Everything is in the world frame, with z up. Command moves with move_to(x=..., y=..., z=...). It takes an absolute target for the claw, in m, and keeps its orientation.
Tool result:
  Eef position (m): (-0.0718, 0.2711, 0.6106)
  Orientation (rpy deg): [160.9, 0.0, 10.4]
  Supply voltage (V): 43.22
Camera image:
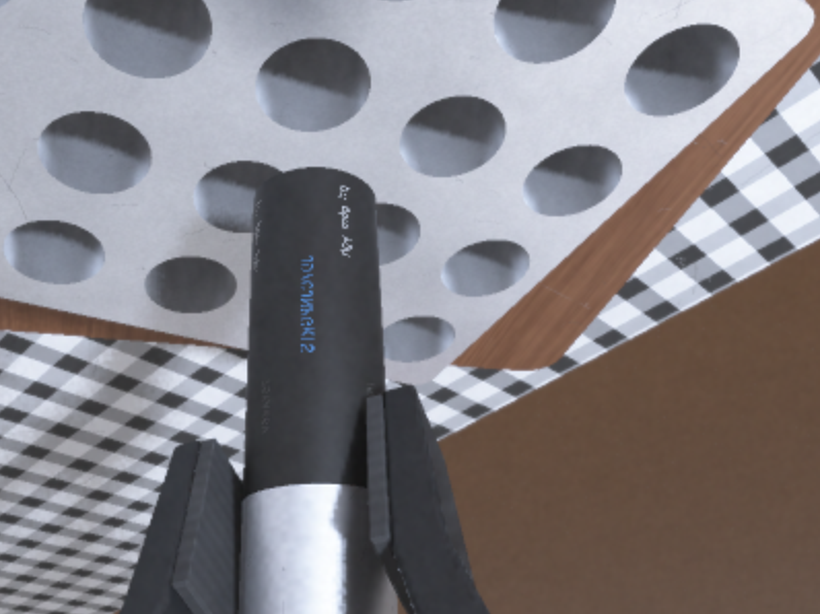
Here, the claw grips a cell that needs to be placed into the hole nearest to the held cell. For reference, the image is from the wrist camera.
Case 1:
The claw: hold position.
move_to(x=-0.0718, y=0.2711, z=0.6106)
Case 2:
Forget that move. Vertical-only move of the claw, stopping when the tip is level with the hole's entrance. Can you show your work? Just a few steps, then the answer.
Now at (-0.0718, 0.2711, 0.6106)
Move by (0.0000, 0.0000, -0.0293)
x: -0.0718 + 0.0000 = -0.0718
y: 0.2711 + 0.0000 = 0.2711
z: 0.6106 - 0.0293 = 0.5813
Answer: move_to(x=-0.0718, y=0.2711, z=0.5813)
